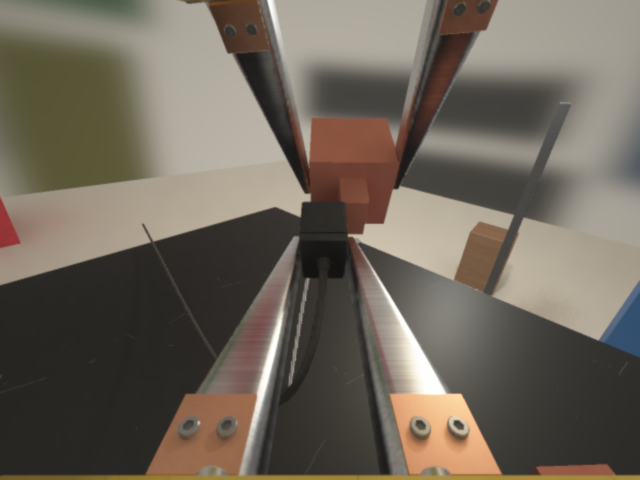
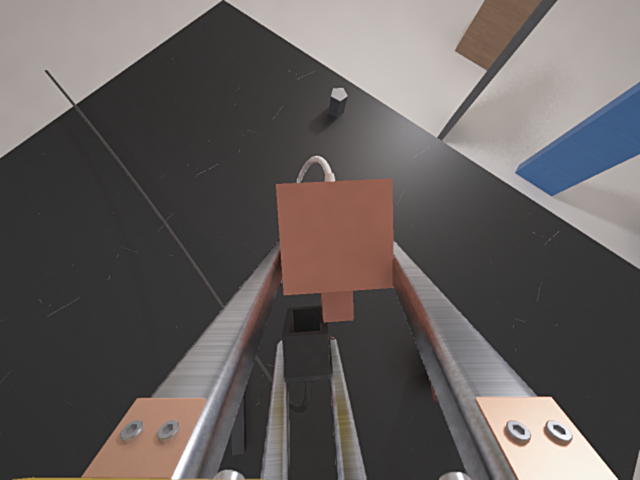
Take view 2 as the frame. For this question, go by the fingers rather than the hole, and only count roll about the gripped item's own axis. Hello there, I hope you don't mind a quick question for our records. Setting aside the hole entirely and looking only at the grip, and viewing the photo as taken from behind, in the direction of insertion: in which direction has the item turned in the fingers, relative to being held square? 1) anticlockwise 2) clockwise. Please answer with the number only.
1

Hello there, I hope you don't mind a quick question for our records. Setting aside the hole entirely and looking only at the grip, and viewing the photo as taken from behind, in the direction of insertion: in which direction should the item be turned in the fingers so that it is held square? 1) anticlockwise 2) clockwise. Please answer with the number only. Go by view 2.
2

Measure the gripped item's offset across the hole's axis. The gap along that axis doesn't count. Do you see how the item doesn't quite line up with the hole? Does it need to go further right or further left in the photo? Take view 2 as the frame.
It needs to go further left.
